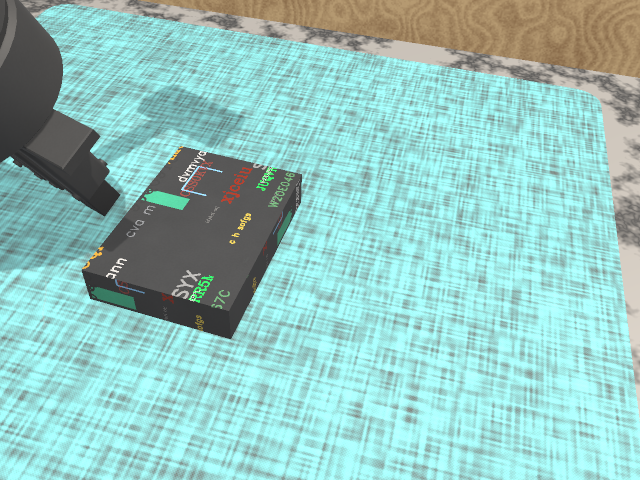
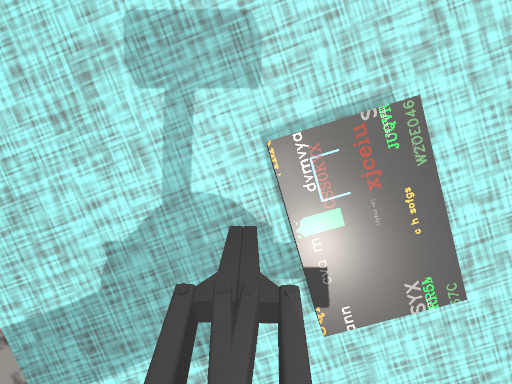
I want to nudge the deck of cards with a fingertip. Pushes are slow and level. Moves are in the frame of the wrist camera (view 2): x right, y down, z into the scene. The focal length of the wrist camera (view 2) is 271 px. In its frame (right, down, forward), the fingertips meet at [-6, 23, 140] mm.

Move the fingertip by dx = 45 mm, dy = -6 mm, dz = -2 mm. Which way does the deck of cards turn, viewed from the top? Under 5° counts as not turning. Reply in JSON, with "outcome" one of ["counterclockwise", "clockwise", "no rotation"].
{"outcome": "no rotation"}

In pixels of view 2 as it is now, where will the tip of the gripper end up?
[331, 225]

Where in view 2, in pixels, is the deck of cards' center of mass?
[361, 218]

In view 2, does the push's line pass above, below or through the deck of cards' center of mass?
Through it
